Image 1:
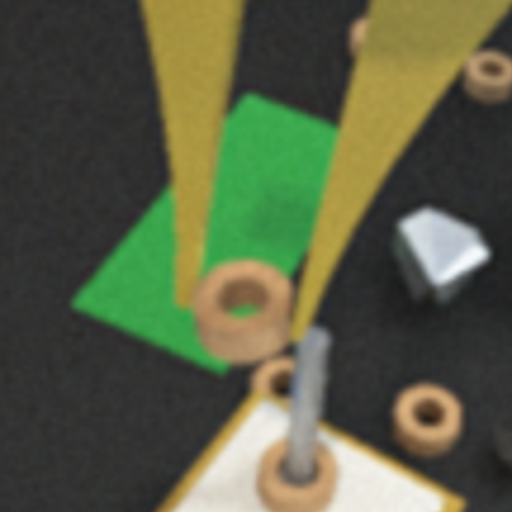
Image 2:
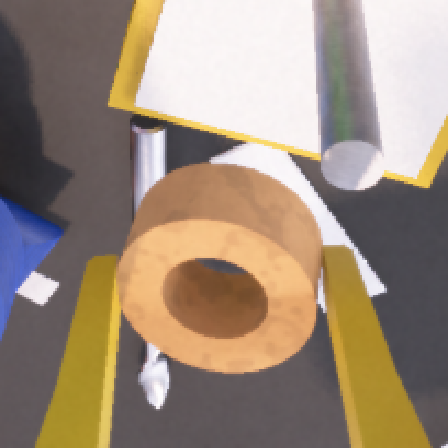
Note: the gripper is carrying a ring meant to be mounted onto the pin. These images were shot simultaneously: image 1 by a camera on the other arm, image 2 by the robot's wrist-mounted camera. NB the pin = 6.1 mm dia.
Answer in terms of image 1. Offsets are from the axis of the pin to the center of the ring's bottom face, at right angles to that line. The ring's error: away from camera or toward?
Toward the camera.
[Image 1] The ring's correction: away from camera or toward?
Away from the camera.
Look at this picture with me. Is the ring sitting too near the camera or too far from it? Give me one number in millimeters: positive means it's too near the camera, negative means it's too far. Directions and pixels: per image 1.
+1.9 mm
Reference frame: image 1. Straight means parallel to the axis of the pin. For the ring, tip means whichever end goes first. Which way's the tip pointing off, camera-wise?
Toward the camera.
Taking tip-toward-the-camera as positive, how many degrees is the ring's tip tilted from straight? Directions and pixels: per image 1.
3 degrees
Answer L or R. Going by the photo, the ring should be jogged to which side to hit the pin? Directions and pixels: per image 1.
R
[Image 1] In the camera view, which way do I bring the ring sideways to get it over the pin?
To the right
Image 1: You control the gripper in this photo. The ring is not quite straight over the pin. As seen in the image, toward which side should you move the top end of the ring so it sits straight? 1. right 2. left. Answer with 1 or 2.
1
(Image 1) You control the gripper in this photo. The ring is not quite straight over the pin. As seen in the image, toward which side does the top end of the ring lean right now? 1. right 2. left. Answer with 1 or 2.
2
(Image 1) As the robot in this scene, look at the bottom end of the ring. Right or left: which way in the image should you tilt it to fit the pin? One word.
left
